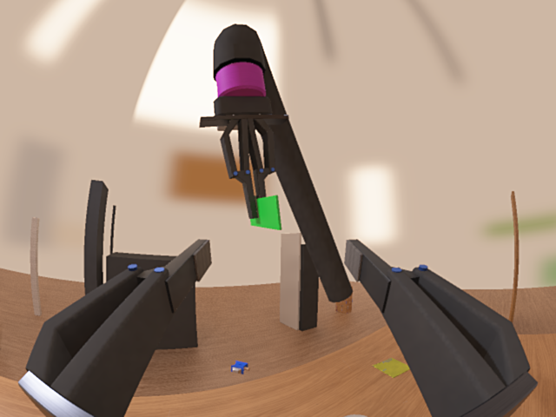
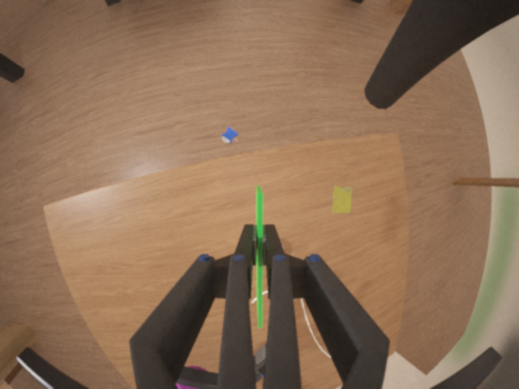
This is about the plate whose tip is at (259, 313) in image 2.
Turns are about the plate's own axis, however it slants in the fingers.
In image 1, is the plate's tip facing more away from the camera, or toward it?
Toward
